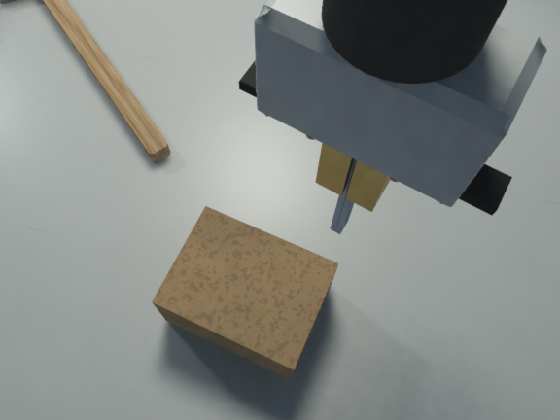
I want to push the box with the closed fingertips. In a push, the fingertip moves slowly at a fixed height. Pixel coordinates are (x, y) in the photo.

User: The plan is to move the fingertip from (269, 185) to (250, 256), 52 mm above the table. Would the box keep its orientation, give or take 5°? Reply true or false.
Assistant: true
